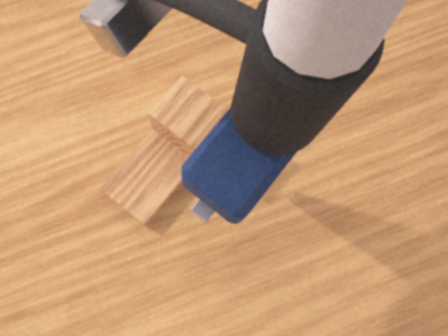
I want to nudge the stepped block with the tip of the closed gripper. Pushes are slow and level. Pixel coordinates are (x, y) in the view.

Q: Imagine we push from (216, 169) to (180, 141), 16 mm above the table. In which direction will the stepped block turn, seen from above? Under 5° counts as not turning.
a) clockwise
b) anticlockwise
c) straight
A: c

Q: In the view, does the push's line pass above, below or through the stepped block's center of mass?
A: Through it
